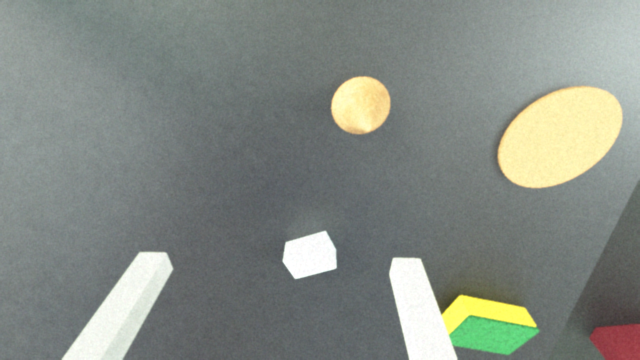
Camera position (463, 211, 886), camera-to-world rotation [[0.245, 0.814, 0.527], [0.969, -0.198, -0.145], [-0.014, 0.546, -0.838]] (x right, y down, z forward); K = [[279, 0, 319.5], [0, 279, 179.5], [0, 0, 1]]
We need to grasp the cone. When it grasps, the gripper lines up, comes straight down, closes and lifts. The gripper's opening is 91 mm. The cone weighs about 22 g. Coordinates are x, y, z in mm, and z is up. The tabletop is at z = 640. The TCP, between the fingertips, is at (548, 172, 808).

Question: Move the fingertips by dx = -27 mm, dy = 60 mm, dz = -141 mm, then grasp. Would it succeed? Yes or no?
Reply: No

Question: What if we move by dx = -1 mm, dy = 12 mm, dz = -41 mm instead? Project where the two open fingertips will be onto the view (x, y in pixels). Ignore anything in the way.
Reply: (226, 193) and (398, 197)

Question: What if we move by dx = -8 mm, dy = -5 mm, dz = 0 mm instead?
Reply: (148, 247) and (376, 252)
